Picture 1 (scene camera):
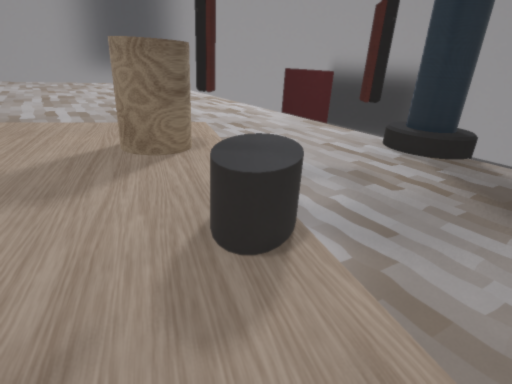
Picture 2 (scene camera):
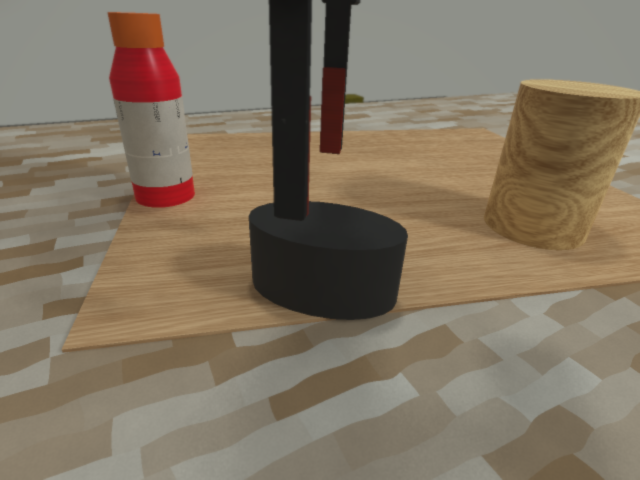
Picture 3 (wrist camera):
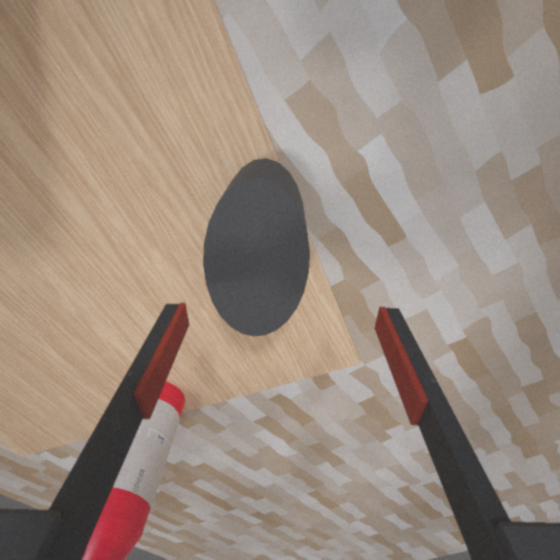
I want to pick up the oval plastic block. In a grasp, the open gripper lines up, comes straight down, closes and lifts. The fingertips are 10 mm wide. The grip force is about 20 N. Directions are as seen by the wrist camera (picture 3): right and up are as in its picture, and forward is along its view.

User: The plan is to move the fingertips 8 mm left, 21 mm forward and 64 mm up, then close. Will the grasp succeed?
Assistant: No.
